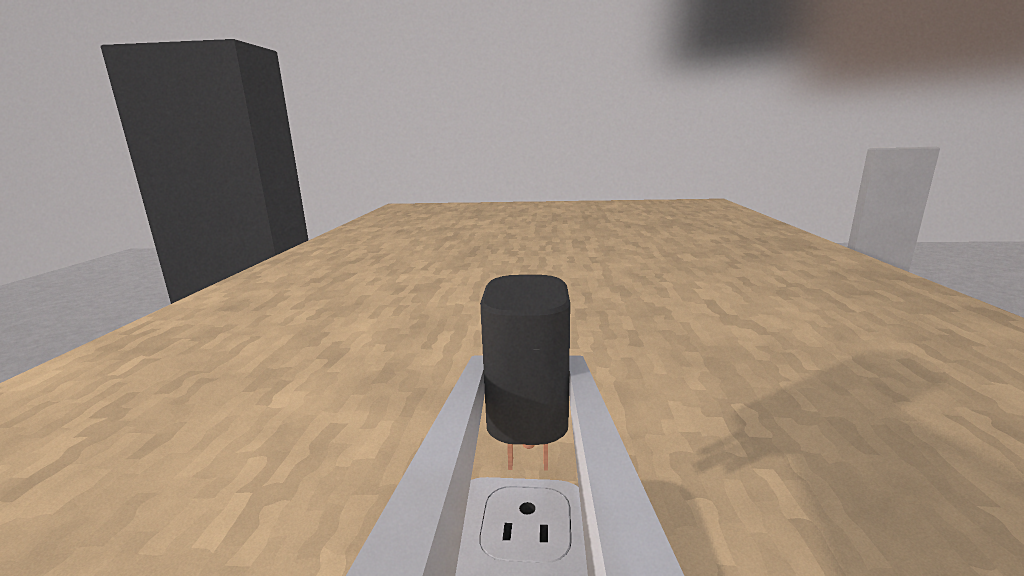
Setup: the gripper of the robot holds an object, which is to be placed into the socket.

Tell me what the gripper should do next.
Twist the object 2.2 degrees clockwise, as seen from its top. Move the object 1 mm left and 13 mm closer to the camera. Then push it straight in.
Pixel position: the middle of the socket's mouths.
(526, 520)
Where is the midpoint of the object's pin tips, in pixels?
(528, 455)
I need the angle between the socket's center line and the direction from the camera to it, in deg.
45.1 degrees
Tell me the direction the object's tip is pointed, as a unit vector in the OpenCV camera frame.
[0.03, 0.95, 0.32]
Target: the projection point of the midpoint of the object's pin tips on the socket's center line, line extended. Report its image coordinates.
(525, 480)
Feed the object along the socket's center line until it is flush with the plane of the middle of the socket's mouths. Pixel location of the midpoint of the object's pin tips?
(529, 493)
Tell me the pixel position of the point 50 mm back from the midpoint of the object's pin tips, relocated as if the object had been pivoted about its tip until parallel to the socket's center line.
(526, 333)
